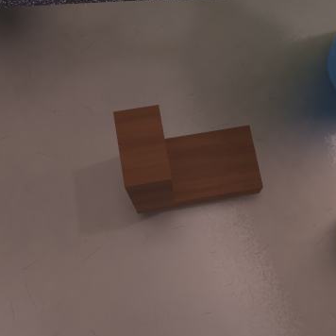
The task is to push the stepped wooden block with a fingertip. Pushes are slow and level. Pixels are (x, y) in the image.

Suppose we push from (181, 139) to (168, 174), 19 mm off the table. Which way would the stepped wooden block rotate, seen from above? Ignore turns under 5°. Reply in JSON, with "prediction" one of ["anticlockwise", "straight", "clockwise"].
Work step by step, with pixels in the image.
In the image, it goes mostly down.
The center of mass is at (171, 165).
The push's line passes through the center of mass.
Pushing down, through the center of mass, slides it with almost no turn.
Answer: {"prediction": "straight"}
